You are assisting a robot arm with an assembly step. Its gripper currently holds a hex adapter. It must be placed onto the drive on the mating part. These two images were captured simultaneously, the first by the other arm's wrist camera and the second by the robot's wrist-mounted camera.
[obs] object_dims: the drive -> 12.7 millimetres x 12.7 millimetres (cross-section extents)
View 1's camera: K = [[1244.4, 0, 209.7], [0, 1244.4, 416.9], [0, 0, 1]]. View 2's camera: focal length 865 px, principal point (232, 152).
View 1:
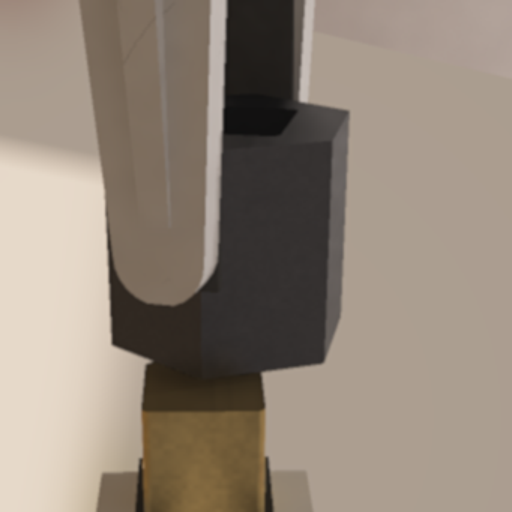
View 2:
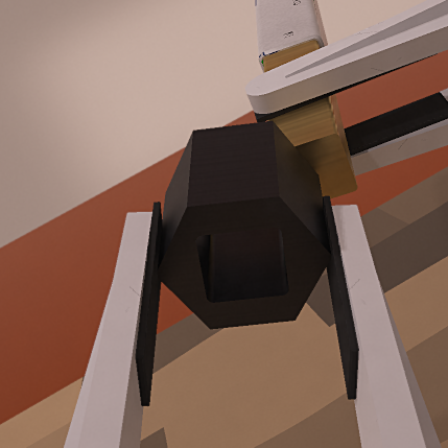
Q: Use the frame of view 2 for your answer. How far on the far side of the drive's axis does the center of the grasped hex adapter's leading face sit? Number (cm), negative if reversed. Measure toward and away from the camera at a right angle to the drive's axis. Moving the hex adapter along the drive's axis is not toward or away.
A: 0.04

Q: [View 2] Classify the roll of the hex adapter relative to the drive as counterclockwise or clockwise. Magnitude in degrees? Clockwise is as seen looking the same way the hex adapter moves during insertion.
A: 13° clockwise

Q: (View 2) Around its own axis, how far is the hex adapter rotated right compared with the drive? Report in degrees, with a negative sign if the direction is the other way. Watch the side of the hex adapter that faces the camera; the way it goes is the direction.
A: 13
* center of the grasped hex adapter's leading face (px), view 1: (229, 332)
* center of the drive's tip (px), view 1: (203, 385)
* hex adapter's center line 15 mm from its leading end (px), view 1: (229, 205)
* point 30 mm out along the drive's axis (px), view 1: (200, 98)
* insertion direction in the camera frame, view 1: [0.01, 0.90, 0.44]
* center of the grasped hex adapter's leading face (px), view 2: (241, 183)
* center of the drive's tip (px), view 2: (314, 172)
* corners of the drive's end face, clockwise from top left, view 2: (269, 154), (337, 132), (359, 190), (292, 210)
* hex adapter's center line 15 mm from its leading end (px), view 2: (242, 231)
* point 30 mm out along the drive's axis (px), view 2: (331, 276)
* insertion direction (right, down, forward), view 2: [0.00, -0.50, 0.87]
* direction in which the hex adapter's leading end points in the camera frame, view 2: [0.00, -0.50, 0.87]
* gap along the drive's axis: 0.07 cm
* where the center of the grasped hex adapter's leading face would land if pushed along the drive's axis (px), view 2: (241, 181)
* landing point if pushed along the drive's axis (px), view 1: (229, 338)
